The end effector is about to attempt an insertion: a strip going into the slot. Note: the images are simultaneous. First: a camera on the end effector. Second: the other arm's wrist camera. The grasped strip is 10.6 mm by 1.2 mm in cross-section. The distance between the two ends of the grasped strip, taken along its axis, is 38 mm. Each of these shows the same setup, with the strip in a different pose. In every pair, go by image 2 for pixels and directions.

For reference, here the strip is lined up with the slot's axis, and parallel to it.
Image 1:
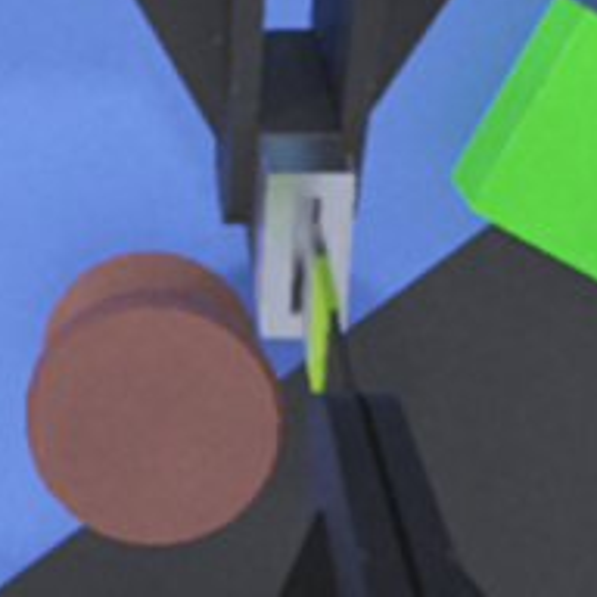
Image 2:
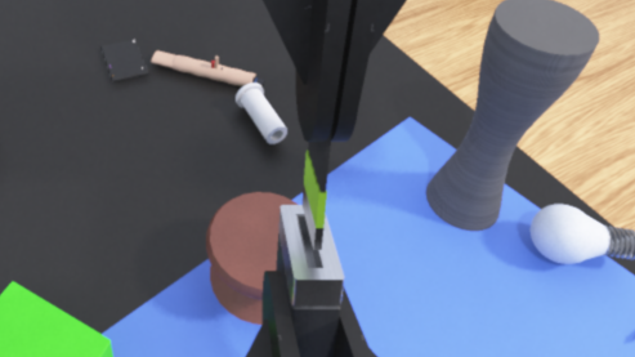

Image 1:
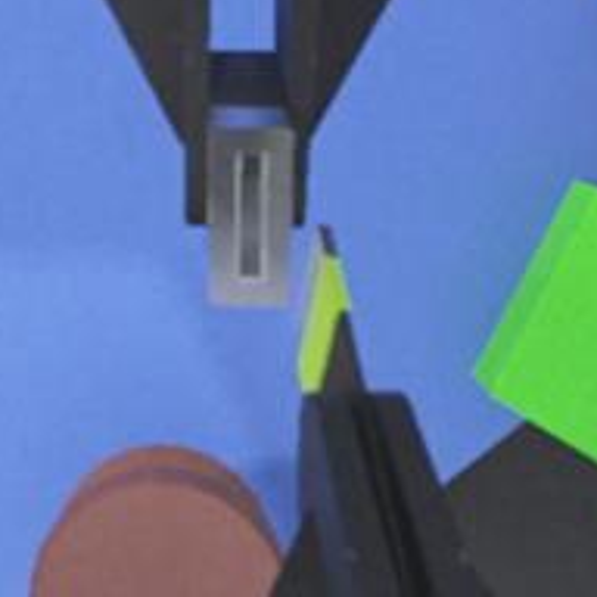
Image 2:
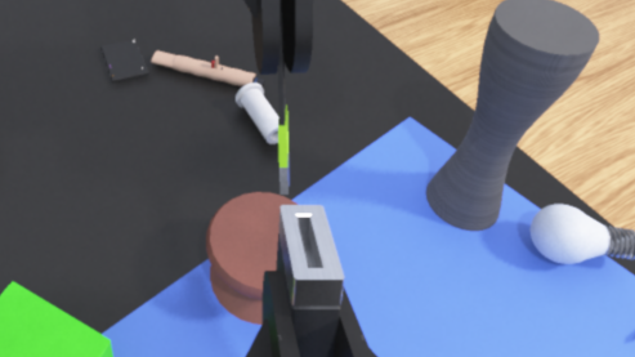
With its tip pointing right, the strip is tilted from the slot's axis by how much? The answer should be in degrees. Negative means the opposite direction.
+5.9

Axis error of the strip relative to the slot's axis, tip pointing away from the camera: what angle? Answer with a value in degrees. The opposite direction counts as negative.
-12.9

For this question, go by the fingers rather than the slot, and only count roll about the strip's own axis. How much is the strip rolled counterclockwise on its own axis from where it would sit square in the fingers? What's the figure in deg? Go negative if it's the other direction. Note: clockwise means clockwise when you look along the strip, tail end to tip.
-8.6
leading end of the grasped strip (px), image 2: (285, 180)

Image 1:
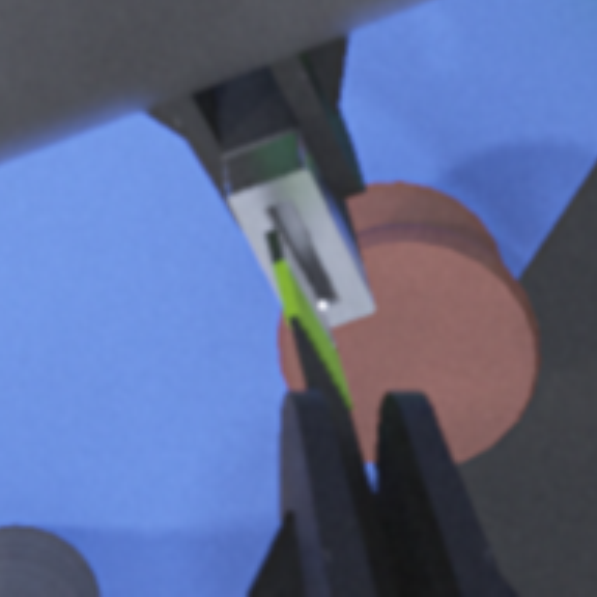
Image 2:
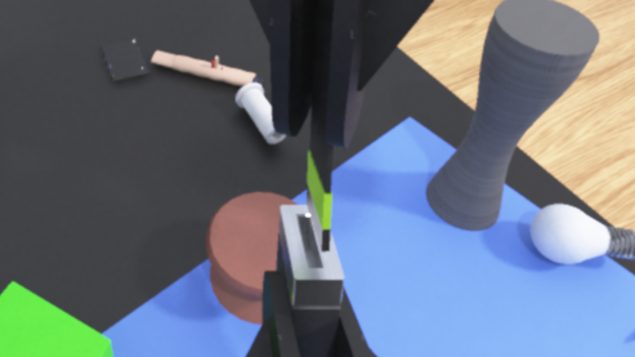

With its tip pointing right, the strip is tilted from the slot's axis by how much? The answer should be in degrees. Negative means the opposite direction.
+2.5

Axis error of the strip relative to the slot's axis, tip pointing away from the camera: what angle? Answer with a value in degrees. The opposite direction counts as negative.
+1.4

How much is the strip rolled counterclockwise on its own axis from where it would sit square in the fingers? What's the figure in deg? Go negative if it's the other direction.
+26.0

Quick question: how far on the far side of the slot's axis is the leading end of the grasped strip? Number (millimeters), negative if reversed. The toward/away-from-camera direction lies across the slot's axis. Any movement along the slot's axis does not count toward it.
-1
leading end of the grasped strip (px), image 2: (317, 226)

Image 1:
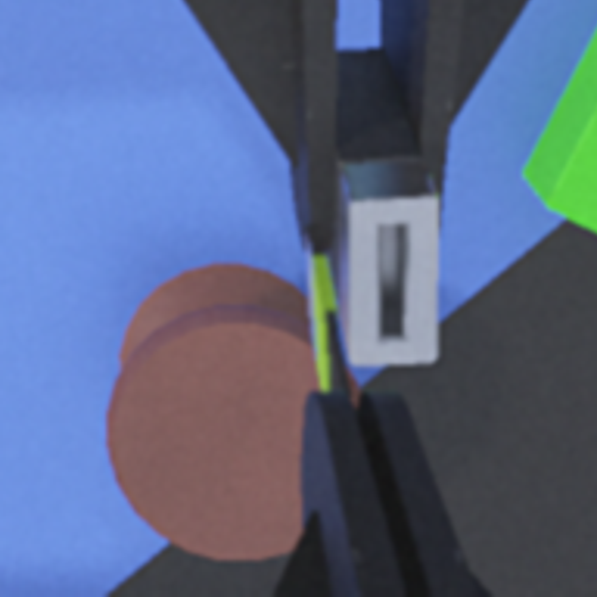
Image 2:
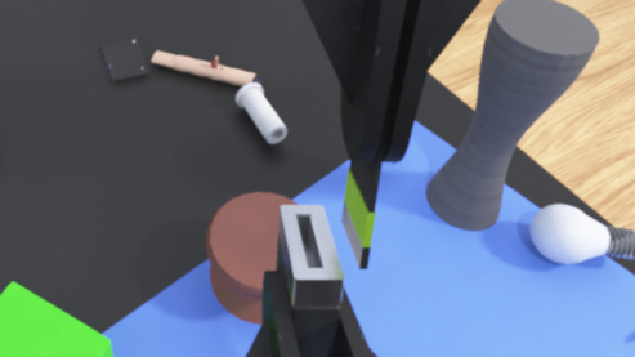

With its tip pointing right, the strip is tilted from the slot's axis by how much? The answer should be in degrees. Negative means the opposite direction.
-0.5

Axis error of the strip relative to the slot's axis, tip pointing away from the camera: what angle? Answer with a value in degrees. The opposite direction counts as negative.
-0.1

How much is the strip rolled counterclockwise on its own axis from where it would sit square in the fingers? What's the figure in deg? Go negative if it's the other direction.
+5.1
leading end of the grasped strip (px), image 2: (353, 243)

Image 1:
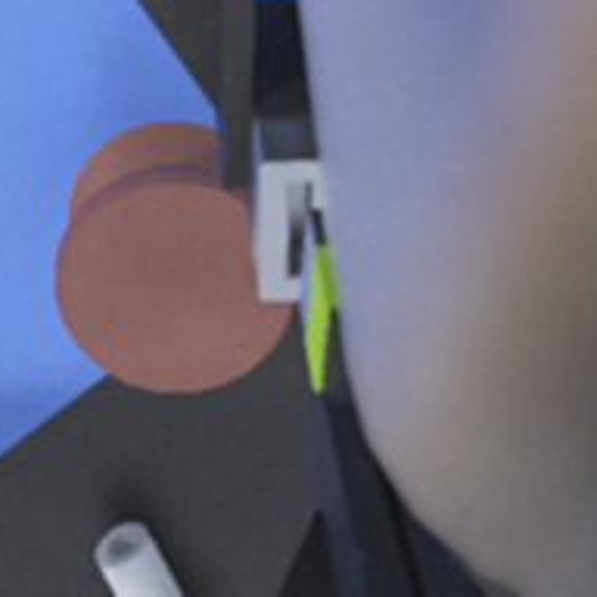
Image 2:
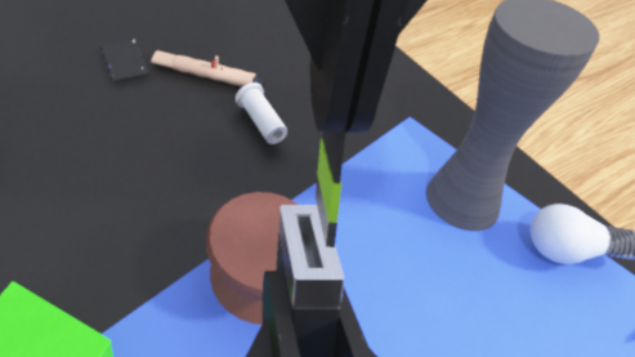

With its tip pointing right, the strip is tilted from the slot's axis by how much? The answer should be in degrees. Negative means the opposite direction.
0.0

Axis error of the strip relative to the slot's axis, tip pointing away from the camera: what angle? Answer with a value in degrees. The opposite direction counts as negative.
0.0

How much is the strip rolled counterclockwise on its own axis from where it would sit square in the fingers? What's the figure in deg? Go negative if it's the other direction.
0.0

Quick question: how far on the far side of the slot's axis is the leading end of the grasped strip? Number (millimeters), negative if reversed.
-6
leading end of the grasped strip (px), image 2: (324, 220)
